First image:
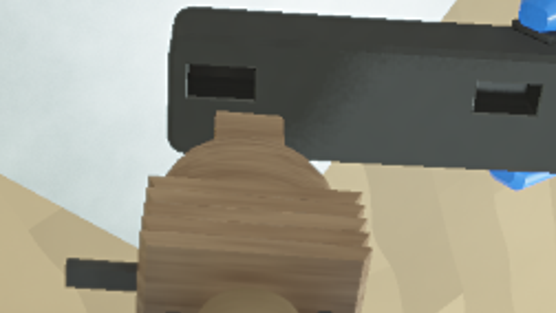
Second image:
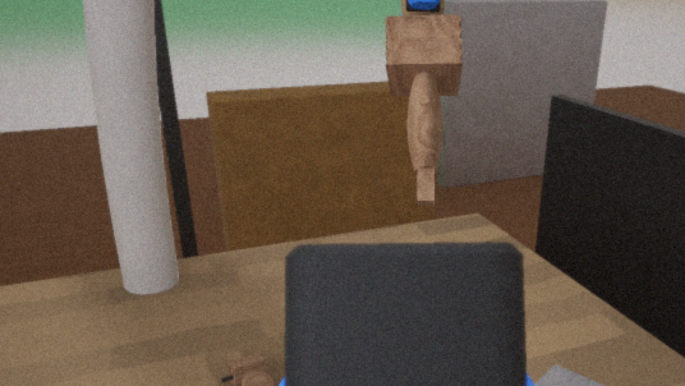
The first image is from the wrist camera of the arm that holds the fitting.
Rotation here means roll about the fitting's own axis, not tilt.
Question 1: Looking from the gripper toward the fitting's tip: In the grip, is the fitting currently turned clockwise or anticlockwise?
Clockwise
